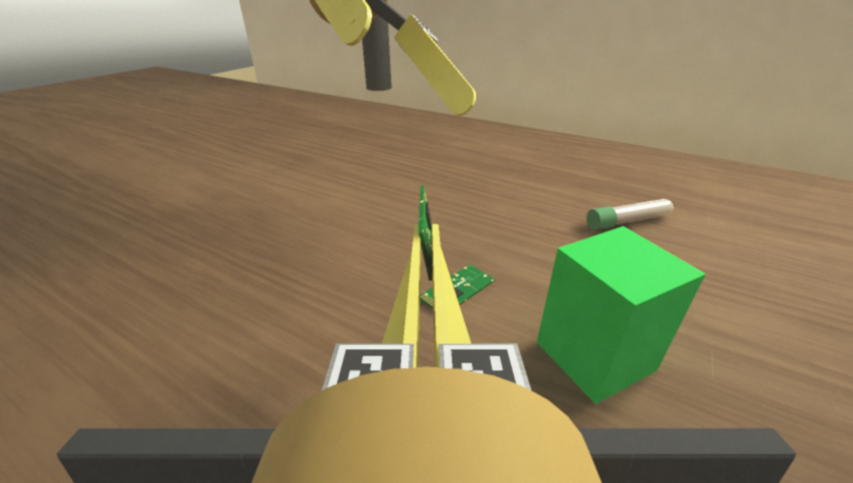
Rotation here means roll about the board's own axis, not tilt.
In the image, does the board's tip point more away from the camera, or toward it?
Away
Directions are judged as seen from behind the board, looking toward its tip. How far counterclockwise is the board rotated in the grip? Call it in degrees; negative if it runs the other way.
10
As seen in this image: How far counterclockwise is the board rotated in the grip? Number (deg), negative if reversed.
10
